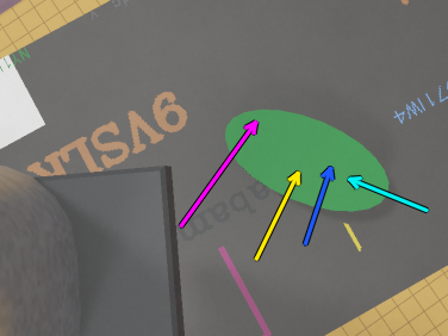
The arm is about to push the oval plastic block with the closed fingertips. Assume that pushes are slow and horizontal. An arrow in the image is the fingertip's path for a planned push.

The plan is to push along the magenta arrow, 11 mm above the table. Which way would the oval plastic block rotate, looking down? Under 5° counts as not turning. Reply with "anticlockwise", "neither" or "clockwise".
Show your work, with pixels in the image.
The push goes from (181, 225) to (255, 122).
In the image, it goes mostly up.
The center of mass is at (304, 160).
The push's line passes left of the center of mass.
Pushing up, left of the center of mass, turns it clockwise.
Answer: clockwise
